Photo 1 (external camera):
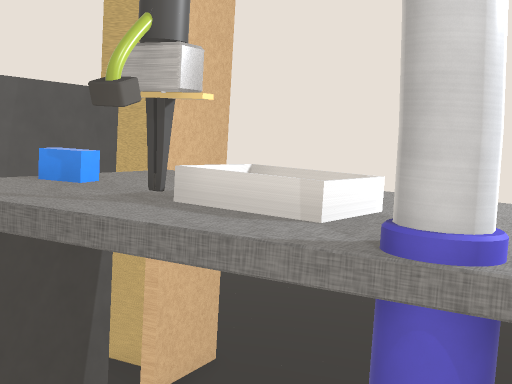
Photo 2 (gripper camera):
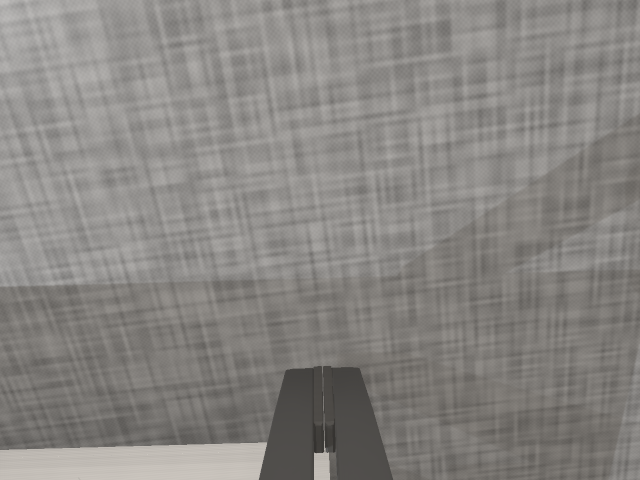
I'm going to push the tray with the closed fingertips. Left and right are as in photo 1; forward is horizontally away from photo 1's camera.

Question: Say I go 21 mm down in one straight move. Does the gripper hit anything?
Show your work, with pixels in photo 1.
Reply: Path of the gripper's tip: [156, 190] to [155, 210]
Height above the table: 13 mm to -8 mm
After 13 mm, a finger hits the table at [154, 203].
Answer: Yes.
